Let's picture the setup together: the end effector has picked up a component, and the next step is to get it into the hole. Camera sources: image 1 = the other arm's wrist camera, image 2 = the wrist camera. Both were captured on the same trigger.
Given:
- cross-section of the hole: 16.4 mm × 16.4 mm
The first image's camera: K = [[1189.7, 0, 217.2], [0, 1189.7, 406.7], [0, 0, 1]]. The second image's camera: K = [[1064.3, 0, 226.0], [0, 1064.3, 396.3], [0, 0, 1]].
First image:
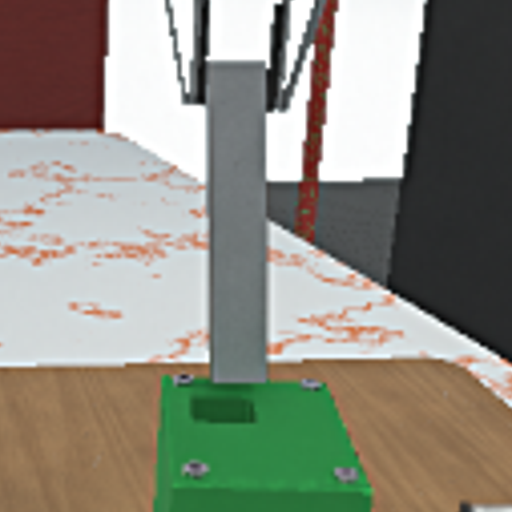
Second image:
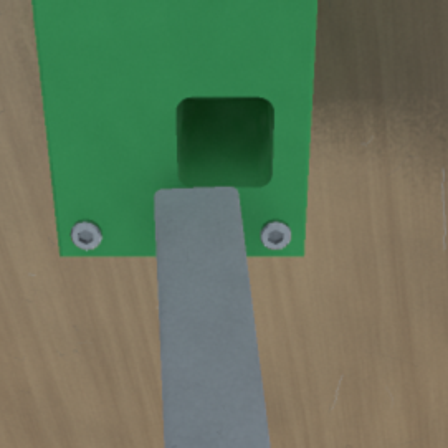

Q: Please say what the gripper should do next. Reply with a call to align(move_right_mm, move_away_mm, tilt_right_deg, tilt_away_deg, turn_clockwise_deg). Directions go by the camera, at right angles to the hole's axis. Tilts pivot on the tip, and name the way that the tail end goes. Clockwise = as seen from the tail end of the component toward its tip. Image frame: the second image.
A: align(4.5, -12.8, -4, -11, 0)

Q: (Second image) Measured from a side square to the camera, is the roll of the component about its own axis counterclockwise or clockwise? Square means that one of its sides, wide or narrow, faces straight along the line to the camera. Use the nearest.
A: Clockwise
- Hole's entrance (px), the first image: (222, 409)
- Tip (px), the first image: (238, 377)
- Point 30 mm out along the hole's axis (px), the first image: (231, 295)
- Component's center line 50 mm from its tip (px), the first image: (236, 181)
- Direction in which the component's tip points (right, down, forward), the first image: [0.01, 0.98, 0.21]
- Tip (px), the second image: (196, 221)
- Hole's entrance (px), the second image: (225, 143)
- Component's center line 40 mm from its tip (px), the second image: (210, 392)
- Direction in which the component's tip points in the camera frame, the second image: [-0.07, -0.75, 0.66]
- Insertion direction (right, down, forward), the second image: [0.00, -0.61, 0.79]
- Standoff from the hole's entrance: 3.8 mm
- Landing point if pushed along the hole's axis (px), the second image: (197, 211)
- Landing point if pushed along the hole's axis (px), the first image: (237, 391)

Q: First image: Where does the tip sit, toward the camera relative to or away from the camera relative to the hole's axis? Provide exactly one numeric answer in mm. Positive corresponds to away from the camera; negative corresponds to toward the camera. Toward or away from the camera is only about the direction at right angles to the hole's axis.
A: 13.2
